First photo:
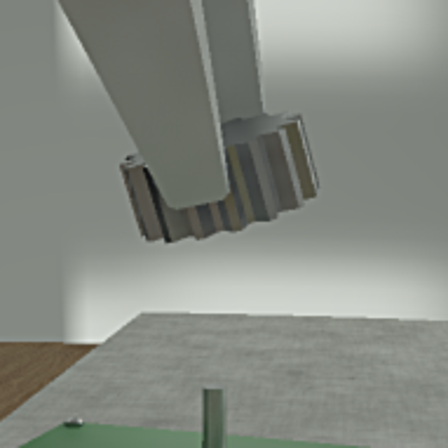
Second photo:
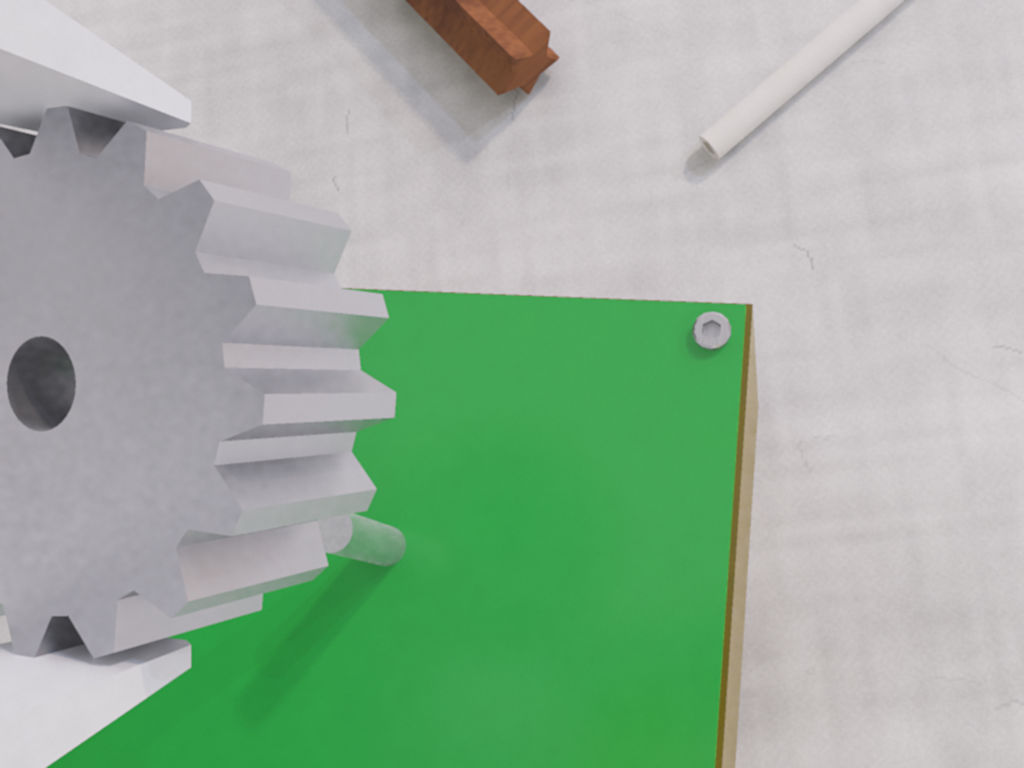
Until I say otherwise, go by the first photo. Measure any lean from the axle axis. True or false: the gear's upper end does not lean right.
true
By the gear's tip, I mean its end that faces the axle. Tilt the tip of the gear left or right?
Left
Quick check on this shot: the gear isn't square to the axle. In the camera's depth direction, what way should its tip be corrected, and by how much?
Toward the camera, 10°
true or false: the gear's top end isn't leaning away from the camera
true
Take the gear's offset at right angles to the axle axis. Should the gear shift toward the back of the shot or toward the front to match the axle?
Toward the front
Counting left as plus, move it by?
4.8 mm
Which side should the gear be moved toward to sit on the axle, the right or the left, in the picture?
left
